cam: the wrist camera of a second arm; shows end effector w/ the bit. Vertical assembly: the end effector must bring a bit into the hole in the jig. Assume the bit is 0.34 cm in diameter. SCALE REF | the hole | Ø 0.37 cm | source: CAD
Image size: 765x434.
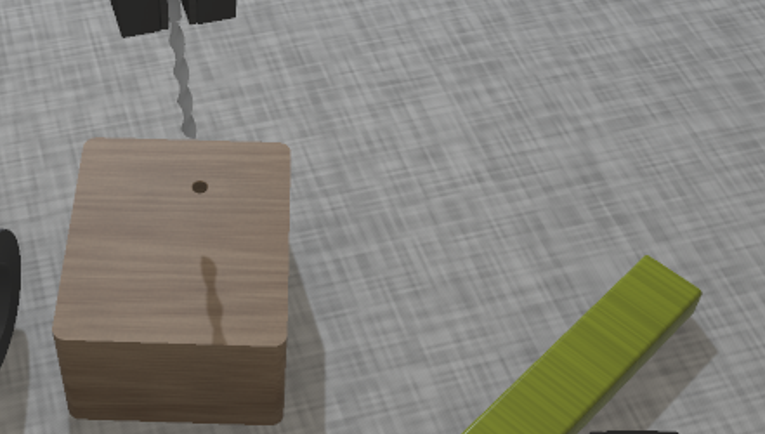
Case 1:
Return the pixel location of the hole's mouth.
[199, 186]

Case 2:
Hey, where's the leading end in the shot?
[189, 135]

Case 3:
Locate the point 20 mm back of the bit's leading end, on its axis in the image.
[180, 69]

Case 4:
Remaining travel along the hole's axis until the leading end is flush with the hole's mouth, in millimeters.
18 mm

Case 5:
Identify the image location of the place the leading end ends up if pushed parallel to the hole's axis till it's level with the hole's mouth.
[192, 188]

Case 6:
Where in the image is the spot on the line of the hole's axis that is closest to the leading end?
[197, 133]
